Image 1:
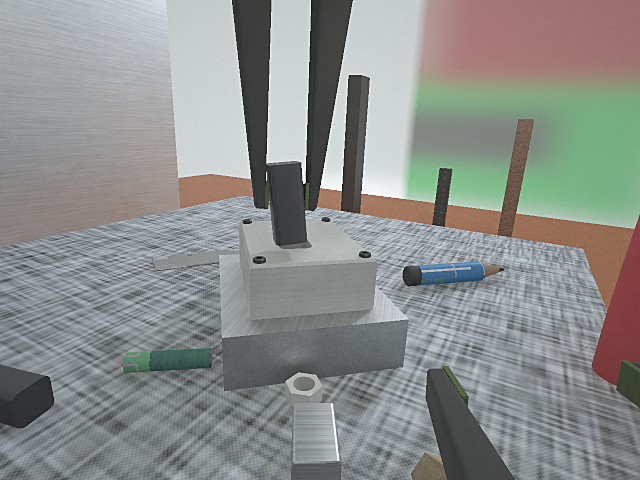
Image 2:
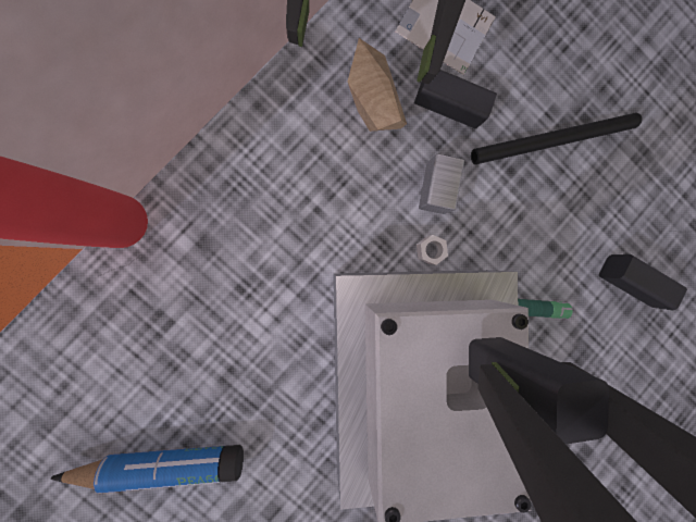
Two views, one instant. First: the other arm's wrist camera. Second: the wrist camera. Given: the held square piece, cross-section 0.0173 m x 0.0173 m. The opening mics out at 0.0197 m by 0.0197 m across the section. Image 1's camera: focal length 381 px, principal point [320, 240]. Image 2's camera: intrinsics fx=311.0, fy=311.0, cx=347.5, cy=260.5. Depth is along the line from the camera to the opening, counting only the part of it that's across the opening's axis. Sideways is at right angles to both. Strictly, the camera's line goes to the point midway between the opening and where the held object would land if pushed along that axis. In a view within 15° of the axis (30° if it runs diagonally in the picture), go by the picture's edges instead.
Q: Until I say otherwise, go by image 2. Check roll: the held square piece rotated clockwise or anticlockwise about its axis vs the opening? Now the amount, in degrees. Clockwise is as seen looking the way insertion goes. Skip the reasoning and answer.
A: 0°
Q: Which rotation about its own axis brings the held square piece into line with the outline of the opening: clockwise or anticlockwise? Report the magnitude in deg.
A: 0°
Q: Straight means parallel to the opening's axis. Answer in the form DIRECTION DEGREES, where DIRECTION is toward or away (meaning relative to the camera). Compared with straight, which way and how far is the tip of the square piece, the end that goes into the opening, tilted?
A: toward 6
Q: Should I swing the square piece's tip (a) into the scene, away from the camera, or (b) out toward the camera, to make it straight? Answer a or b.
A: a
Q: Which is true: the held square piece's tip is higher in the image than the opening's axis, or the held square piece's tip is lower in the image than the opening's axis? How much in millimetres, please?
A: Higher, 14.8 mm
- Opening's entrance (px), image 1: [293, 243]
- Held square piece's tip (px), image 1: [290, 240]
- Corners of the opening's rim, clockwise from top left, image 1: [275, 239], [306, 238], [313, 247], [280, 249]
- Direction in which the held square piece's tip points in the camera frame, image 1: [0.07, 0.96, 0.28]
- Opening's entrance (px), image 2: [468, 387]
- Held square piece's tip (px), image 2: [487, 358]
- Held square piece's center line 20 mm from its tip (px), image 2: [523, 378]
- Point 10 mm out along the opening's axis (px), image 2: [480, 397]
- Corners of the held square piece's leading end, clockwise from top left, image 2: [468, 339], [506, 336], [505, 377], [468, 381]
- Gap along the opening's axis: 6.8 mm
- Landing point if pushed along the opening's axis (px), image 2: [479, 353]
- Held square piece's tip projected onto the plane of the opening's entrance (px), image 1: [289, 251]
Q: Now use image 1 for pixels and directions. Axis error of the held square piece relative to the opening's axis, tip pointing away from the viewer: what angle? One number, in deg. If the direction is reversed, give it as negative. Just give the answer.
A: -1
